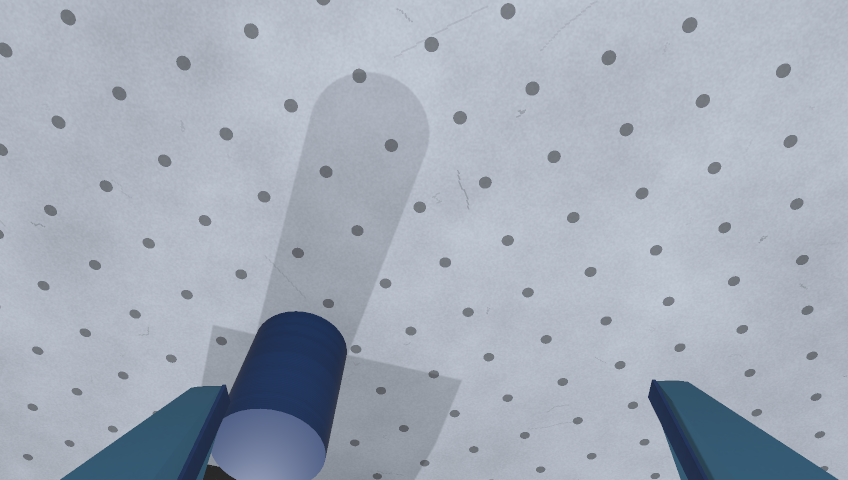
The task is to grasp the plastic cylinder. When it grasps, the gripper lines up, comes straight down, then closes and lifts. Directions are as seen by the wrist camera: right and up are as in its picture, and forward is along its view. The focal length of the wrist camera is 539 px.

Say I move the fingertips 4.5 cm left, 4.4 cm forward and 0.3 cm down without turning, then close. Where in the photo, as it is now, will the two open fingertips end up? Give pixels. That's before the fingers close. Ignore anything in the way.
(131, 359) and (433, 355)

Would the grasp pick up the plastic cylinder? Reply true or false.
true
